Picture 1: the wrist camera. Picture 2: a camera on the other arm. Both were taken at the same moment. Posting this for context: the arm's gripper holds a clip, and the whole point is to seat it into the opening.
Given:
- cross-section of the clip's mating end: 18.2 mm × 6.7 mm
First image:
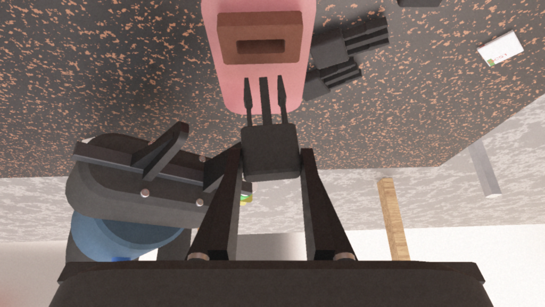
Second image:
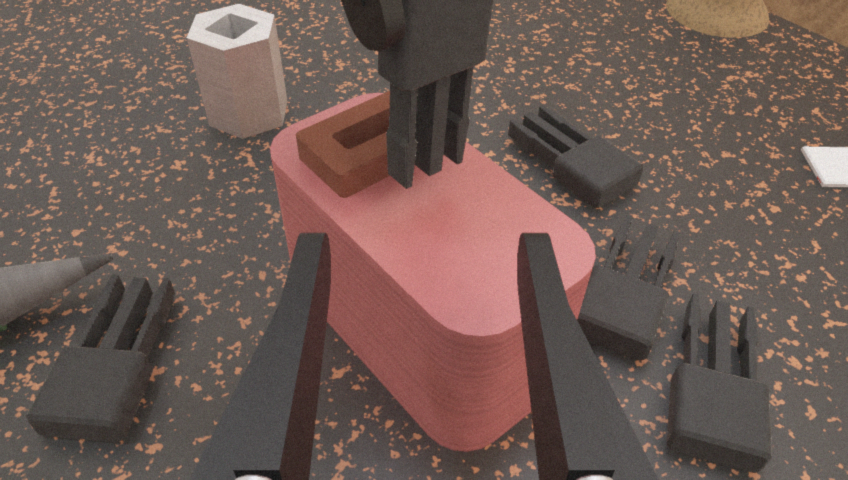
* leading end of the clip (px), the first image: (263, 81)
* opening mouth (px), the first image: (260, 46)
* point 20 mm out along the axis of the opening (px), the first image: (262, 89)
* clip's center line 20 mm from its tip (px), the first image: (267, 119)
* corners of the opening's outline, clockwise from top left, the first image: (235, 40), (285, 39), (284, 53), (237, 54)
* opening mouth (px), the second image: (371, 127)
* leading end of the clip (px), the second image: (425, 167)
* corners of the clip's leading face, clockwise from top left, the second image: (387, 173), (443, 147), (463, 162), (406, 189)
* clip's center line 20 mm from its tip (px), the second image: (431, 89)
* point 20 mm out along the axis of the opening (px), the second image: (367, 52)
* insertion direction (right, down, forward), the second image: [-0.02, 0.69, 0.72]
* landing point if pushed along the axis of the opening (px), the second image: (425, 169)
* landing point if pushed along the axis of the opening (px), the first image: (263, 80)
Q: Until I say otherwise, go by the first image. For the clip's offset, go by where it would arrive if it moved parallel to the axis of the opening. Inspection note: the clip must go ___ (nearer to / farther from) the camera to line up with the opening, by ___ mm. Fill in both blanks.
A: Nearer to, 19.9 mm
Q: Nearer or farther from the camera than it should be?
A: farther
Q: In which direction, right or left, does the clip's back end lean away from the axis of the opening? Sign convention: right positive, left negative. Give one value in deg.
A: 3.2
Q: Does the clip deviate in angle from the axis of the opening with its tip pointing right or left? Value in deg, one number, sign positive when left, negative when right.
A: 3.2
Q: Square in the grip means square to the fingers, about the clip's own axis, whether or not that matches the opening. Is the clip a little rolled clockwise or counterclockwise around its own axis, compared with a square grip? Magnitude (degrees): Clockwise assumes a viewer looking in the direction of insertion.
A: 0.0°
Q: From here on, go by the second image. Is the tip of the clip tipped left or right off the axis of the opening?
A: left
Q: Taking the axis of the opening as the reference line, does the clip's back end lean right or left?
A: right
